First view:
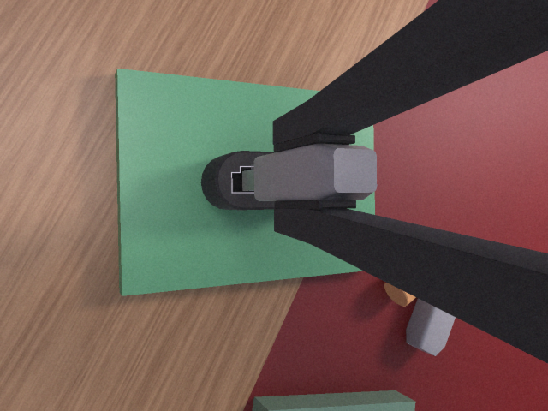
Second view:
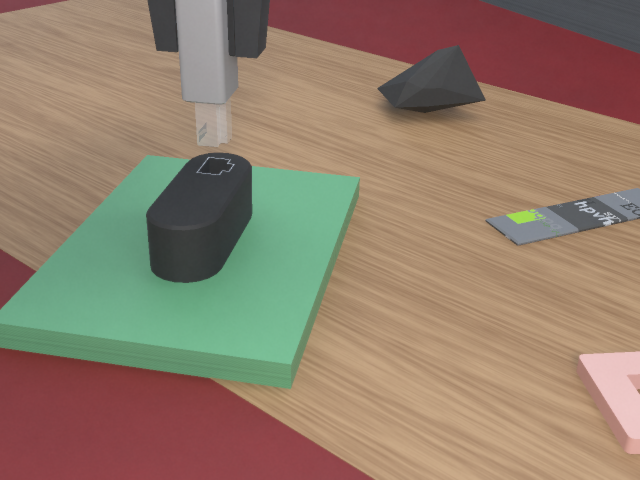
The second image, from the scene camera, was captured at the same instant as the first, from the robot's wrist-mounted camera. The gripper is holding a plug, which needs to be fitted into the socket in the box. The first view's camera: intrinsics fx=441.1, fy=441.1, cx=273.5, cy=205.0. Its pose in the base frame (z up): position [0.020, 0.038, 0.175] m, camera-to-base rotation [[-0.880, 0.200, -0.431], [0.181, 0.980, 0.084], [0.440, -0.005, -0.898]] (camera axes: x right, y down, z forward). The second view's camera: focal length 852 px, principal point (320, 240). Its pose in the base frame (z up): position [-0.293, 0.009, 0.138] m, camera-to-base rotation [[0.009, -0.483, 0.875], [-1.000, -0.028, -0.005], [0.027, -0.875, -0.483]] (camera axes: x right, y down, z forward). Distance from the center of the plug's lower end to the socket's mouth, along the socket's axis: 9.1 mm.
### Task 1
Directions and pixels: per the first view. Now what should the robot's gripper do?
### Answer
It's lined up and straight, so slide it straight in.
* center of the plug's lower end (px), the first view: (257, 181)
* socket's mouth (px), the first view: (247, 182)
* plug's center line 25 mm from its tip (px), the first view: (293, 177)
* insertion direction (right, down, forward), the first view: [-0.44, 0.00, 0.90]
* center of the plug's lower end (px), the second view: (213, 139)
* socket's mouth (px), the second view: (214, 166)
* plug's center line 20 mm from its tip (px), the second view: (210, 78)
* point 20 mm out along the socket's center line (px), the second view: (211, 106)
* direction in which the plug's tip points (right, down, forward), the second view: [-0.01, 0.87, 0.50]
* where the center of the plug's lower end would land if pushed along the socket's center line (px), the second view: (214, 165)
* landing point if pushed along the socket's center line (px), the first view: (247, 182)

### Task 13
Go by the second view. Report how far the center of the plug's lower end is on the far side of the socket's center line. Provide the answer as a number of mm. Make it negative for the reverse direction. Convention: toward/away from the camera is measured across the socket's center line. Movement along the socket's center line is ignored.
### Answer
0.1
